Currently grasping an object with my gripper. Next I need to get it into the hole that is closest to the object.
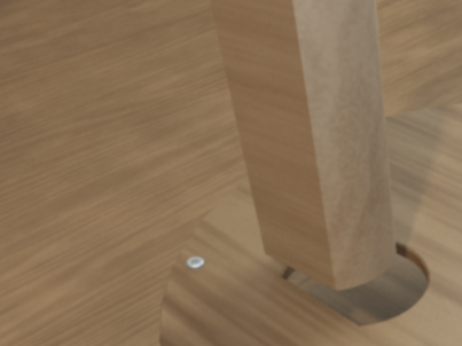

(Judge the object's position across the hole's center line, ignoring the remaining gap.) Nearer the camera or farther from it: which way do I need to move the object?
Nearer the camera.

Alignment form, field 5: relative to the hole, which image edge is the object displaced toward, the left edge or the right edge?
Left edge

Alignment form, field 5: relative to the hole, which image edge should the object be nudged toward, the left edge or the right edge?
Right edge

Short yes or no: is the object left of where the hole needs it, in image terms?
Yes

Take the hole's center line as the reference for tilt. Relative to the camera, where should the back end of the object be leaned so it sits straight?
Toward the camera
